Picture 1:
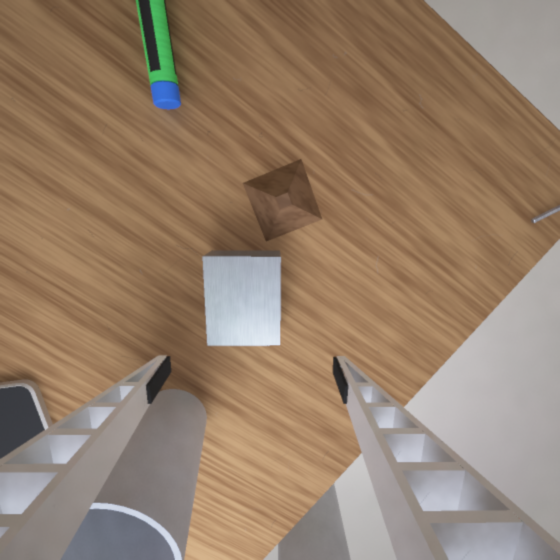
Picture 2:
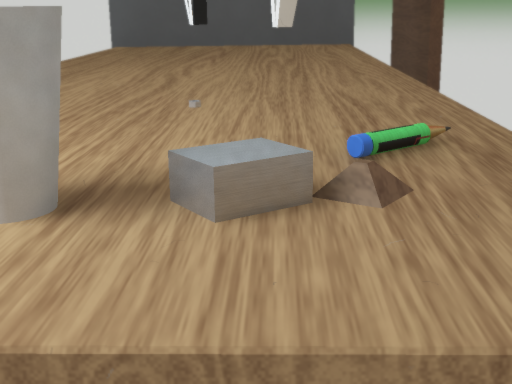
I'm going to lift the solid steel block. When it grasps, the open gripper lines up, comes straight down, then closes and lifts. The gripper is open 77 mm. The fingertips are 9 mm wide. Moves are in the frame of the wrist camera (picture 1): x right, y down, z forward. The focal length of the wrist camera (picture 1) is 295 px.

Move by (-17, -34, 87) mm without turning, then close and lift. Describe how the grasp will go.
It's held firmly, and lifts cleanly.

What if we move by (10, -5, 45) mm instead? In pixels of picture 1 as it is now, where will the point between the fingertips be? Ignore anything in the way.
(275, 335)

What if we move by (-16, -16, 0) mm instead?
(219, 330)
